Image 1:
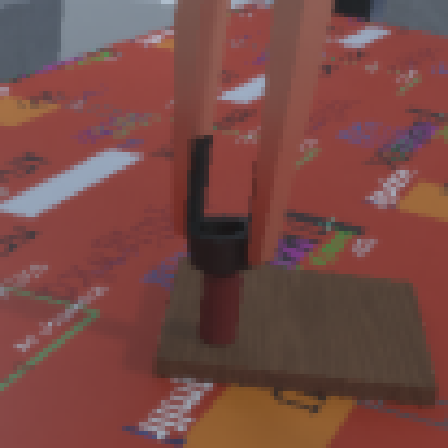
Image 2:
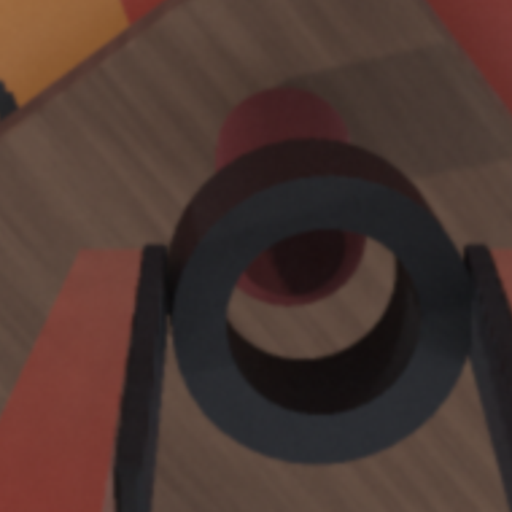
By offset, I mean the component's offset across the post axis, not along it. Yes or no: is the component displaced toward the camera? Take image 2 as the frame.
No

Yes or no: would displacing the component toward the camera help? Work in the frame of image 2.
Yes

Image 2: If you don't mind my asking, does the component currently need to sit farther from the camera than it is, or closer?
closer

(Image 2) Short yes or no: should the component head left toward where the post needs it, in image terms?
Yes

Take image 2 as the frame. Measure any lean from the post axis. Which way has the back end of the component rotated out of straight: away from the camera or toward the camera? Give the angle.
Toward the camera, 5°

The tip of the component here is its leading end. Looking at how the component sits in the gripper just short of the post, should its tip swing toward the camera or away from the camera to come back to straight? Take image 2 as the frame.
Its tip should swing 5° toward the camera.

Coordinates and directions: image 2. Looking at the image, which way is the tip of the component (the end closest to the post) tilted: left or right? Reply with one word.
left
